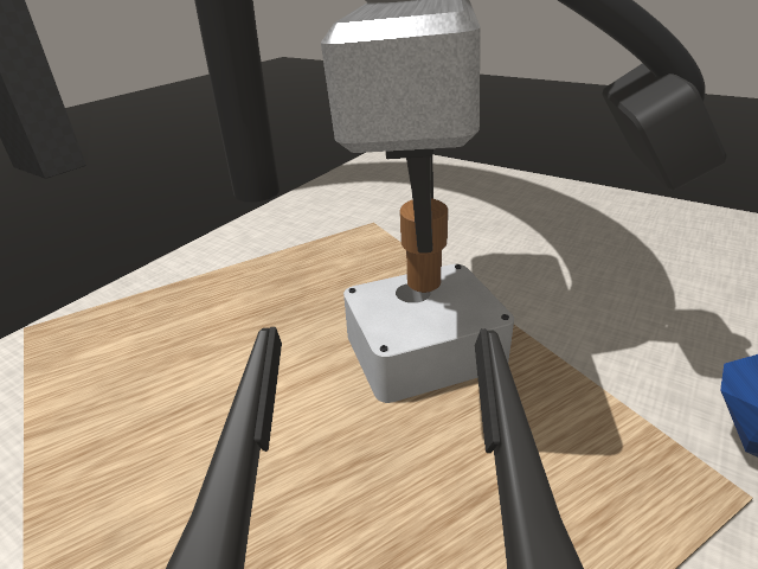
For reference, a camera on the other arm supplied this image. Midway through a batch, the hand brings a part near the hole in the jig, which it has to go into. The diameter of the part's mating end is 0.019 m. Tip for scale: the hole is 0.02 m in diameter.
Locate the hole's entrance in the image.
(412,292)

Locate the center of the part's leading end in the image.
(424,284)

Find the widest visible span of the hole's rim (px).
35 px

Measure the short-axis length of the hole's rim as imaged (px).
20 px

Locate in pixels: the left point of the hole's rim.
(395,292)

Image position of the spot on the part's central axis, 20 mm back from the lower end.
(424,254)

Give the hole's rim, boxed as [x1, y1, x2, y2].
[395, 283, 430, 303]

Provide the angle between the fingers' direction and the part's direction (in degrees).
5 deg

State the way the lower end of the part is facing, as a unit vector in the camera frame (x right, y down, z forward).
[0.05, 0.79, 0.61]

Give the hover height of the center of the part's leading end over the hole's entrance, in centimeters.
0.45 cm

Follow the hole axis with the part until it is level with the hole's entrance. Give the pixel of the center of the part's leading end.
(424,290)

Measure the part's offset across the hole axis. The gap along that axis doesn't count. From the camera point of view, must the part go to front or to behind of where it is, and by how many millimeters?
To front, 2.2 mm

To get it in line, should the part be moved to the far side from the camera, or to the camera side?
To the camera side, 2.2 mm.

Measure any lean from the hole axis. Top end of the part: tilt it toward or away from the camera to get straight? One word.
away

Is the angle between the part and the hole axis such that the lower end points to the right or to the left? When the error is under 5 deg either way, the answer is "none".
none
